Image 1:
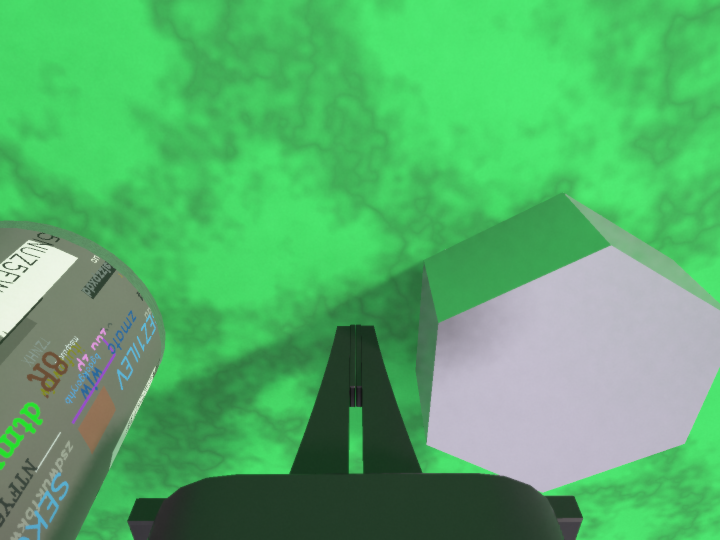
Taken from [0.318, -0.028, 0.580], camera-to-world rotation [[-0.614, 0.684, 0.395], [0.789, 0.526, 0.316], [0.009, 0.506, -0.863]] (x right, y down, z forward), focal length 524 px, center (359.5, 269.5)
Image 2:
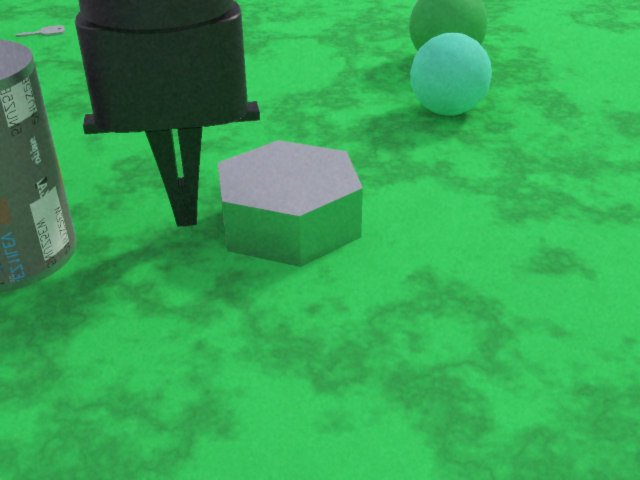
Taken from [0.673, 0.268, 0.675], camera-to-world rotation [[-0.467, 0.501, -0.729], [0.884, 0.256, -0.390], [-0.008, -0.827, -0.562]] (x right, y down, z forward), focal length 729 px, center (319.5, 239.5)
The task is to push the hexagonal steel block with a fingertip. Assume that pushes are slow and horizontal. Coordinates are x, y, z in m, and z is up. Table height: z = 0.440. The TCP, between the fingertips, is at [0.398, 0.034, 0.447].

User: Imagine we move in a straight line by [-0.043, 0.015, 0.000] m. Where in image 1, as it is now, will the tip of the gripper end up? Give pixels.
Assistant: [484, 265]

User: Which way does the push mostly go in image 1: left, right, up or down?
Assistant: right

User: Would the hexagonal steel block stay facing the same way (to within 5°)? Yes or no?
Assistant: No

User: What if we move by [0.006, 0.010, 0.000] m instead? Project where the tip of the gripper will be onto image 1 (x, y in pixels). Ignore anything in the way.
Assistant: [368, 361]

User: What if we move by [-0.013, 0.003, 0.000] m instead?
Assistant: [389, 312]

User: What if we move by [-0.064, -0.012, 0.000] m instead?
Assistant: [469, 156]

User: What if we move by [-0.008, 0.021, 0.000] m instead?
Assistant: [423, 349]

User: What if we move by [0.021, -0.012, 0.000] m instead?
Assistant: [286, 356]

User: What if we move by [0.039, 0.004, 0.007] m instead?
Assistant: [293, 426]
